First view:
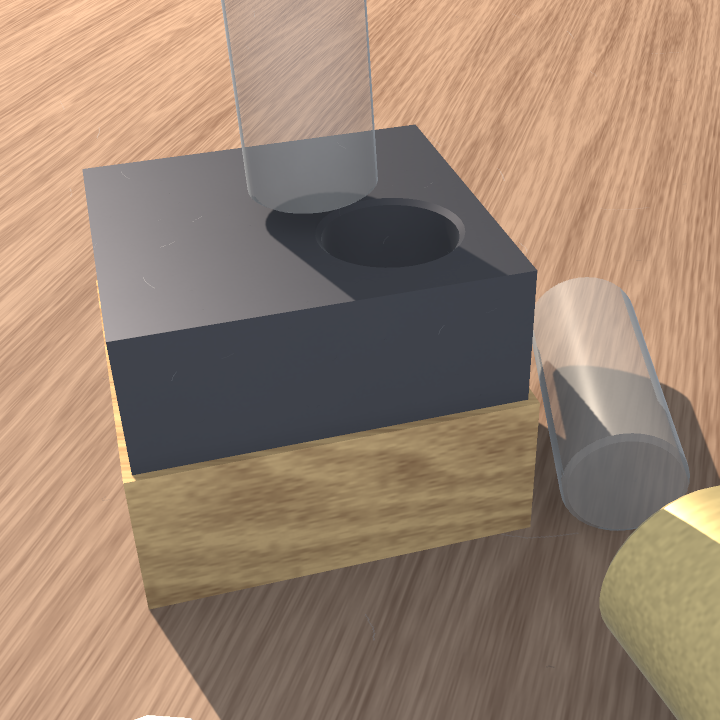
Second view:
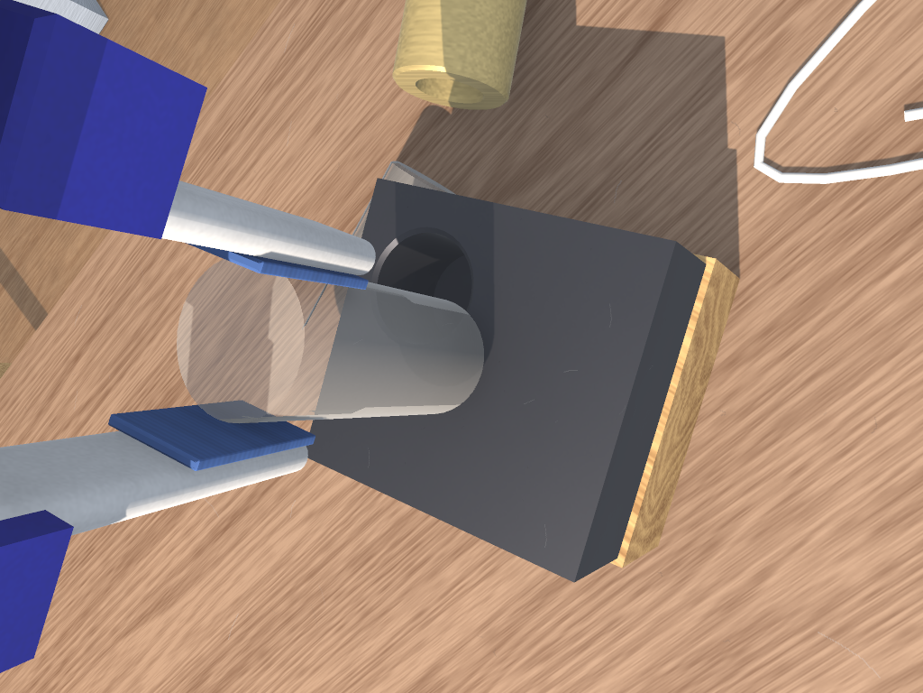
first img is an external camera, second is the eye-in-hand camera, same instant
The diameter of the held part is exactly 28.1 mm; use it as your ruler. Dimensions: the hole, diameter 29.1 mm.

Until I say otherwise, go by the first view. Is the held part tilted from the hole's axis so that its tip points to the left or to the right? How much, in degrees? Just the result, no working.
2° right
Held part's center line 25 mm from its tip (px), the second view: [377, 351]
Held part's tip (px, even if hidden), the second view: [434, 356]

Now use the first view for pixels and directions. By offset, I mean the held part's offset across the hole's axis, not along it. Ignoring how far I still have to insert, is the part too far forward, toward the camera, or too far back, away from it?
It's too far back.
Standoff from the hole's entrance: 5.4 mm
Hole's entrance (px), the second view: [420, 287]
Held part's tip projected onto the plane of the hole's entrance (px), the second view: [445, 357]
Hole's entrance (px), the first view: [390, 230]
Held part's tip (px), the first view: [313, 186]
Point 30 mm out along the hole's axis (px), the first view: [387, 92]
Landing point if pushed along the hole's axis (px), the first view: [314, 209]
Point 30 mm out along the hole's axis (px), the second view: [348, 269]
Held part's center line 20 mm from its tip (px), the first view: [304, 97]

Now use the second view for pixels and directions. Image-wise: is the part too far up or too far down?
Too far down

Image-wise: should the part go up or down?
Up

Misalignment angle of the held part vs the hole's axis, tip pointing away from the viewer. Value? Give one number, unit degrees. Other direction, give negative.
2

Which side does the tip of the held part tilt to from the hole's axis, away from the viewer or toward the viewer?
Away
